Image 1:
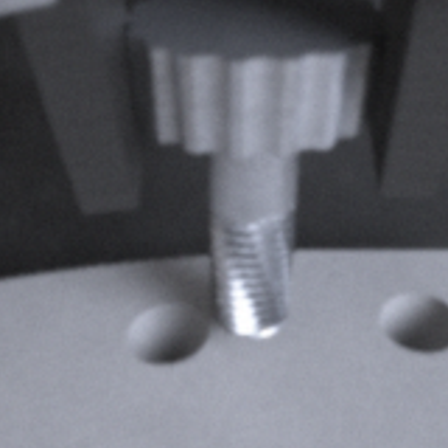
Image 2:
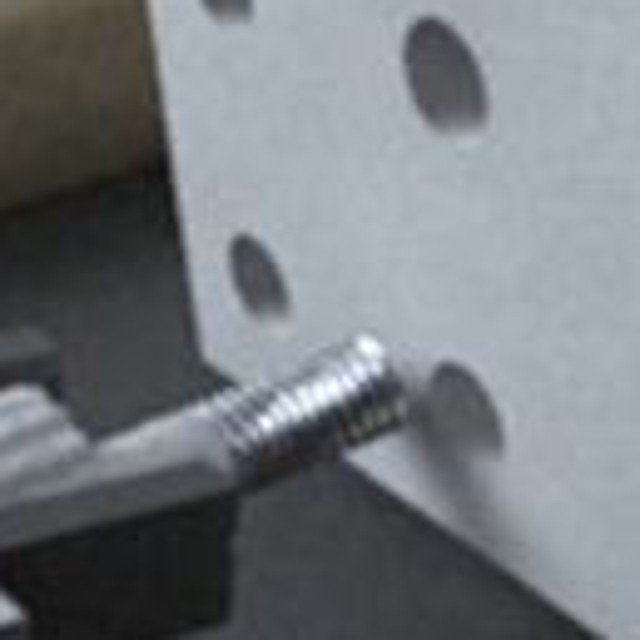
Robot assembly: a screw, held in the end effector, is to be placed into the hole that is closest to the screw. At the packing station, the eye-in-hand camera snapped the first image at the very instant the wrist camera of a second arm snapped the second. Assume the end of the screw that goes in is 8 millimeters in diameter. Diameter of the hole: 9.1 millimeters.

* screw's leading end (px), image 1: (250, 313)
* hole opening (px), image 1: (168, 333)
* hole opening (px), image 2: (466, 416)
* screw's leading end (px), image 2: (379, 385)
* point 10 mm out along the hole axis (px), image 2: (357, 471)
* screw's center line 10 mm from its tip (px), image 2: (267, 432)
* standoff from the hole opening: 1.4 mm
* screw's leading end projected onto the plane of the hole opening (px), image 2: (394, 378)
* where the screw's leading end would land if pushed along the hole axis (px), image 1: (251, 322)
